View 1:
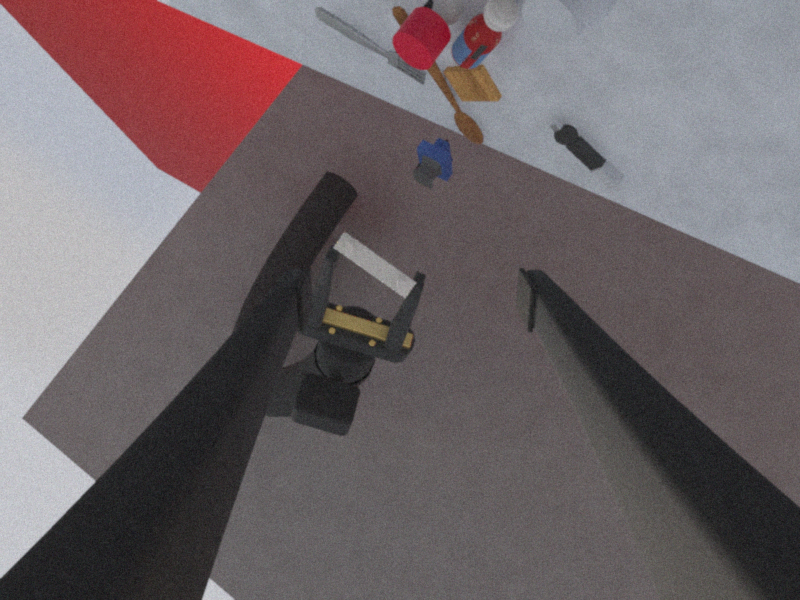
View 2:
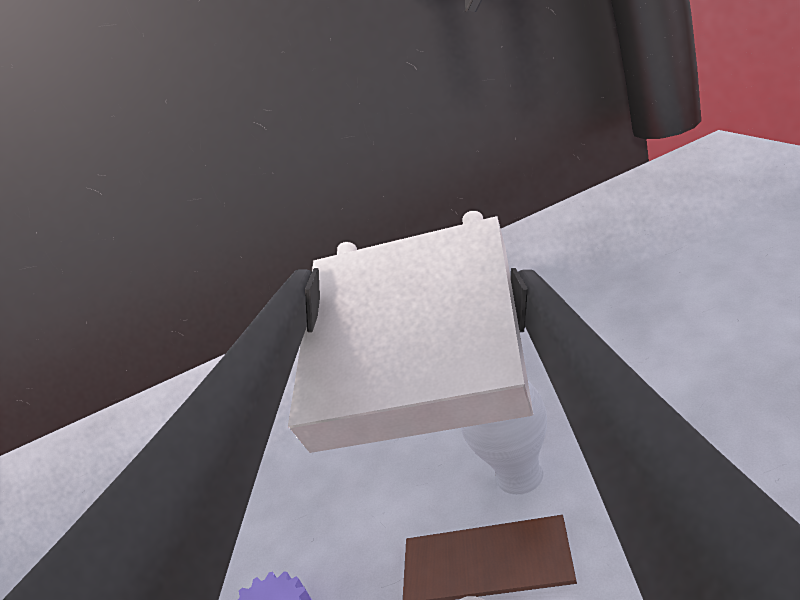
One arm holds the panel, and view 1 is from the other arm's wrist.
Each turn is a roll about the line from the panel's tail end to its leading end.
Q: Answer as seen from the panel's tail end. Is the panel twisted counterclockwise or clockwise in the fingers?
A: counterclockwise

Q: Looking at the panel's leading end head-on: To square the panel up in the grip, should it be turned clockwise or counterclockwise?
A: counterclockwise
